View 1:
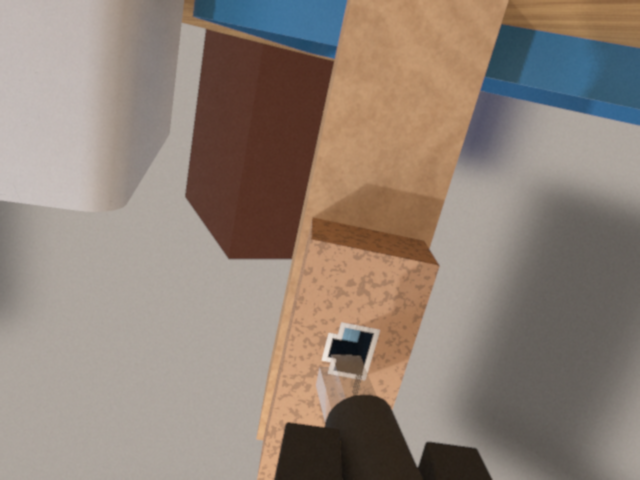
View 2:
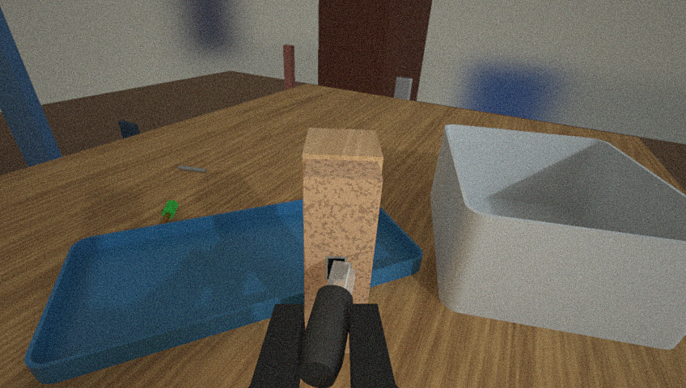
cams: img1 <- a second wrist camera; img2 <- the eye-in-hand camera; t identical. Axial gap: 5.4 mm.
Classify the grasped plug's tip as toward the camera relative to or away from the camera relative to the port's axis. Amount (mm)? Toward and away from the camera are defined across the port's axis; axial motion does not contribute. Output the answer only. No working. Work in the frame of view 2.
toward, 3 mm
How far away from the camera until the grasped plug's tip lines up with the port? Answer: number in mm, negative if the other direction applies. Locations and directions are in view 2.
+3
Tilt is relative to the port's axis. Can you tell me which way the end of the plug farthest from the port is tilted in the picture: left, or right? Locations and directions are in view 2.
Left
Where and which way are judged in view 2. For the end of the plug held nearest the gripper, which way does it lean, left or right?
left
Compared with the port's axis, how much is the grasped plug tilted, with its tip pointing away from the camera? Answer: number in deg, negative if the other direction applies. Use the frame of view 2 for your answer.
+1
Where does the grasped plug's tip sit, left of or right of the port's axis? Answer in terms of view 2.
right
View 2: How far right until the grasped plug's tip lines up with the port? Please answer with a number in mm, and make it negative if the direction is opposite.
-3
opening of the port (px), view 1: [353, 352]
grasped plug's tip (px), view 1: [341, 376]
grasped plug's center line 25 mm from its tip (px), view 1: [370, 465]
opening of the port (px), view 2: [335, 268]
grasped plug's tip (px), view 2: [341, 271]
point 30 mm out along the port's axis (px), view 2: [335, 328]
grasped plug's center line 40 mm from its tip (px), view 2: [320, 361]
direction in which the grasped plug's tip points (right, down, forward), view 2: [0.16, -0.48, 0.86]
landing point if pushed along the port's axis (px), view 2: [341, 263]
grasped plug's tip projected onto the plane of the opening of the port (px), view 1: [340, 362]
